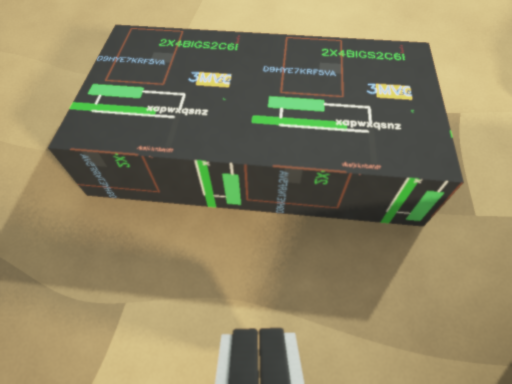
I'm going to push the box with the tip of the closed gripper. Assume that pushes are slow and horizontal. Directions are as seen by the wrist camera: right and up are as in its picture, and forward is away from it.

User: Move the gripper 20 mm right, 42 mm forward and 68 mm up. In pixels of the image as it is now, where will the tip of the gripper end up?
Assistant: (313, 112)

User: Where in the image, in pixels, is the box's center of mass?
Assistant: (259, 118)

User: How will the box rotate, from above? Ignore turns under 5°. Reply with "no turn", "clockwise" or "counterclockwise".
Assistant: counterclockwise

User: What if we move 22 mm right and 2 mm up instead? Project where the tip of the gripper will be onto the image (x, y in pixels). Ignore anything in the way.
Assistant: (351, 347)

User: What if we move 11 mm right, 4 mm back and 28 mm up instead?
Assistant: (306, 242)
